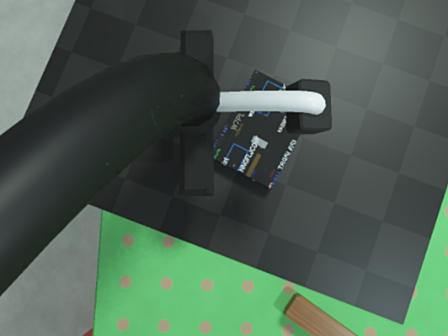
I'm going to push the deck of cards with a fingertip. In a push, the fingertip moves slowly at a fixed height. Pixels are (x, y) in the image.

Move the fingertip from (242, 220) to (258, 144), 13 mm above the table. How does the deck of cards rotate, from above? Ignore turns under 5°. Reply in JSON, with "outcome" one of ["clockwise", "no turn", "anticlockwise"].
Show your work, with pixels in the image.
In the image, it goes mostly up.
The center of mass is at (262, 129).
The push's line passes through the center of mass.
Pushing up, through the center of mass, slides it with almost no turn.
Answer: {"outcome": "no turn"}
